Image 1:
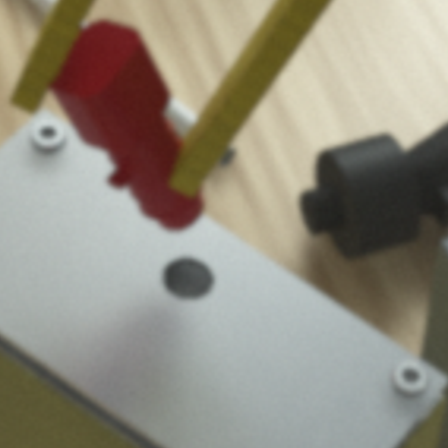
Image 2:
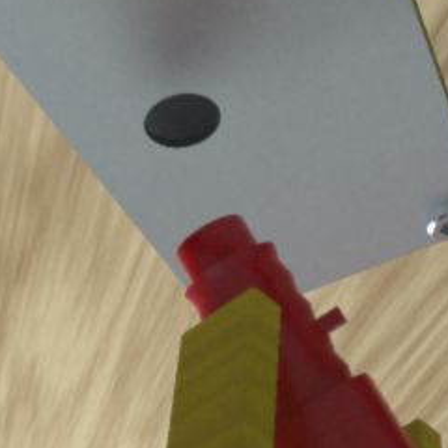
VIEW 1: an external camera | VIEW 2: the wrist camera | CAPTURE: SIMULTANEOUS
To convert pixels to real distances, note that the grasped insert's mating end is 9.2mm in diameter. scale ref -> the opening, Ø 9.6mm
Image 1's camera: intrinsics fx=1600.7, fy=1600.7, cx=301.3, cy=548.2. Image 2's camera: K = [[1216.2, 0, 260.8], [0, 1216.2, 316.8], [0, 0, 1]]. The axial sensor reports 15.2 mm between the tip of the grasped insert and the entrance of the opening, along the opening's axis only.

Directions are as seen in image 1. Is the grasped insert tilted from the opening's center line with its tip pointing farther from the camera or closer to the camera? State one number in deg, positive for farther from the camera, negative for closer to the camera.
-1

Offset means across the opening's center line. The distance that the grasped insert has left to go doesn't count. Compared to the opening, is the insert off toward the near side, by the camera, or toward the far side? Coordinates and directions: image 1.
Toward the far side, 2.5 mm.

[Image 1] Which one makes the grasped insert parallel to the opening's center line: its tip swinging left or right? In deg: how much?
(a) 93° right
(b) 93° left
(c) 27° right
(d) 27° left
d

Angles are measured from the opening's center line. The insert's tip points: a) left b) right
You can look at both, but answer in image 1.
b

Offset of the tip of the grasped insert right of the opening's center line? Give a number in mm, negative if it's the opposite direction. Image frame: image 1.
-2.8

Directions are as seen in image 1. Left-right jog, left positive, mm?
-2.8 mm
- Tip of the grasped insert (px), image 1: [181, 212]
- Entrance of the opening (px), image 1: [188, 278]
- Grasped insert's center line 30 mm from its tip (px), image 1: [110, 89]
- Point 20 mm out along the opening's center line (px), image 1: [198, 208]
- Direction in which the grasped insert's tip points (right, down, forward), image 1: [0.31, 0.48, 0.82]
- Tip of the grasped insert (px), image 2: [208, 235]
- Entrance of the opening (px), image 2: [182, 121]
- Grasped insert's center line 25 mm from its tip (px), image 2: [316, 415]
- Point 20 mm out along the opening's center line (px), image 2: [209, 248]
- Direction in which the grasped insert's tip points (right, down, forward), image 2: [-0.50, -0.84, 0.21]
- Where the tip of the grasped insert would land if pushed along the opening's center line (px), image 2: [188, 141]
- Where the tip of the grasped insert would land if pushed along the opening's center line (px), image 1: [174, 265]

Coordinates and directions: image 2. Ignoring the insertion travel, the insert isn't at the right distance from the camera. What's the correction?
Bring it closer to the camera.

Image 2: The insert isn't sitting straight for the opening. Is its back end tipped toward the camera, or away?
Away

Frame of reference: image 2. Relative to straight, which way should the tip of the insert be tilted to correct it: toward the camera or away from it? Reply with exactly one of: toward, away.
away
